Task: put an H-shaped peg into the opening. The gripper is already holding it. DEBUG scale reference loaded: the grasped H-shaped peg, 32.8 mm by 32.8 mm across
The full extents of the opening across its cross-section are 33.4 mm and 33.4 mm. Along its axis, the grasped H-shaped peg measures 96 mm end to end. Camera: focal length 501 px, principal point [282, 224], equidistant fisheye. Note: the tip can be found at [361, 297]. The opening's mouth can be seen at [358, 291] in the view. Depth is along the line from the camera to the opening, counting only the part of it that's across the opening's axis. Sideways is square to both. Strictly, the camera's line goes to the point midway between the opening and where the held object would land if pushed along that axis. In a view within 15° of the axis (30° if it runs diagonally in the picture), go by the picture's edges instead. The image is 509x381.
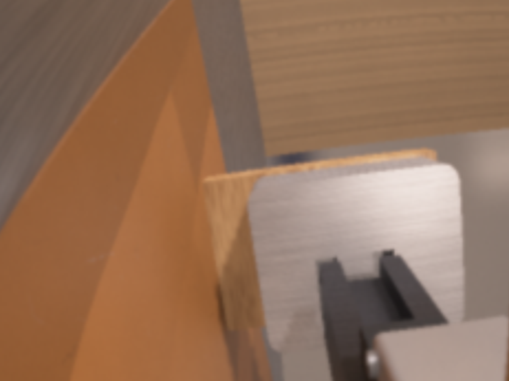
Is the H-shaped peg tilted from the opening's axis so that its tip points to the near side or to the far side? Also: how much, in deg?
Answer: near side, 1.8°
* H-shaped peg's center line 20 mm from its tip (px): [369, 318]
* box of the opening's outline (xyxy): [315, 250, 398, 330]
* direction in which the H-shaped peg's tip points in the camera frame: [-0.01, -0.25, 0.97]
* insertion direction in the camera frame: [0.00, -0.22, 0.98]
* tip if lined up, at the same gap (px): [361, 300]
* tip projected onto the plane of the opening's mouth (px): [358, 288]
